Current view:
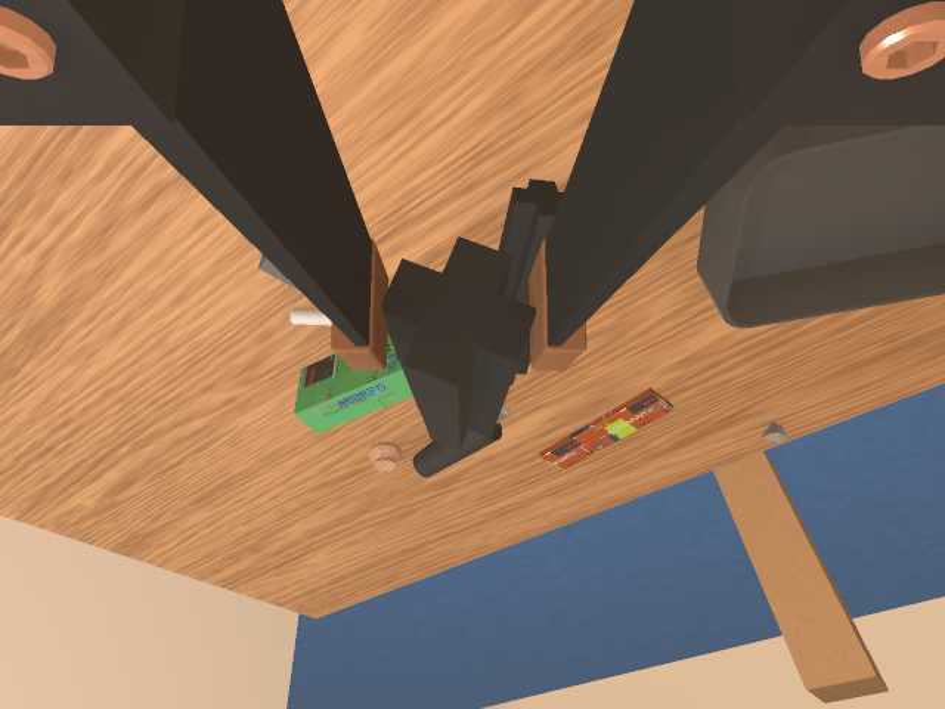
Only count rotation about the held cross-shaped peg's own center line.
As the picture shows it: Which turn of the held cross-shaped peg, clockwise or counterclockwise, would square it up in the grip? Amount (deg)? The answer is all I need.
21.8° counterclockwise
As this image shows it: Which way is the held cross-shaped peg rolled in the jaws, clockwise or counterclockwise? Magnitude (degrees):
21.8° clockwise
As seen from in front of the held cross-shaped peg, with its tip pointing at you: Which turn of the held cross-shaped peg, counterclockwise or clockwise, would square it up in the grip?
clockwise
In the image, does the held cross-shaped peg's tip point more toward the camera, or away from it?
away
